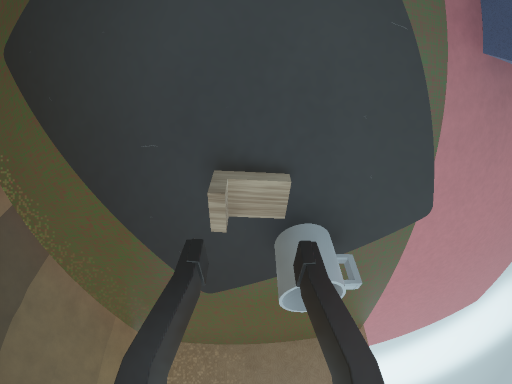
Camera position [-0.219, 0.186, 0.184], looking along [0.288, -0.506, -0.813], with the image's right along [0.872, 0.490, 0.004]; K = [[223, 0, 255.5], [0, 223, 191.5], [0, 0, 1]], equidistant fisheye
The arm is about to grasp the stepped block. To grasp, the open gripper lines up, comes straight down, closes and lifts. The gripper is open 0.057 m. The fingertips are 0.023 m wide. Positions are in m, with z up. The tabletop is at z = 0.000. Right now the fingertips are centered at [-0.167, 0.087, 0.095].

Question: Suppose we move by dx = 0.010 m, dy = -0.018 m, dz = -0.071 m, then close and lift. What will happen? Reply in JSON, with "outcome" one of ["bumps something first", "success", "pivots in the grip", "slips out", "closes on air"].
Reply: {"outcome": "bumps something first"}
